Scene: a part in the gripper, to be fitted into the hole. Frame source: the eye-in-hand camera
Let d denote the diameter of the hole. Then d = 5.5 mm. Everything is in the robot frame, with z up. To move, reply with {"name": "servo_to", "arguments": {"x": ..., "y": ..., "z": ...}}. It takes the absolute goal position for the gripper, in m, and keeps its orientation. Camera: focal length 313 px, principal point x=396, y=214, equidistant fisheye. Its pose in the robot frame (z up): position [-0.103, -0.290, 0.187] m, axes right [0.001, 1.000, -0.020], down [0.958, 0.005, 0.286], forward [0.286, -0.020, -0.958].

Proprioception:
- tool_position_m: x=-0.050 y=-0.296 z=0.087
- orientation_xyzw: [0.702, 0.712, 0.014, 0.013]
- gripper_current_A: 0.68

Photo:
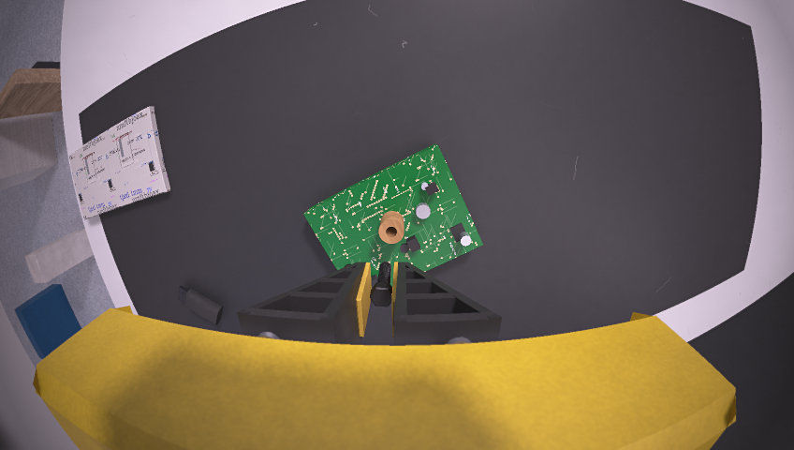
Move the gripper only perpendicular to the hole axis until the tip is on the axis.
{"name": "servo_to", "arguments": {"x": -0.055, "y": -0.295, "z": 0.087}}
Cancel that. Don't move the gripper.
{"name": "servo_to", "arguments": {"x": -0.050, "y": -0.296, "z": 0.087}}
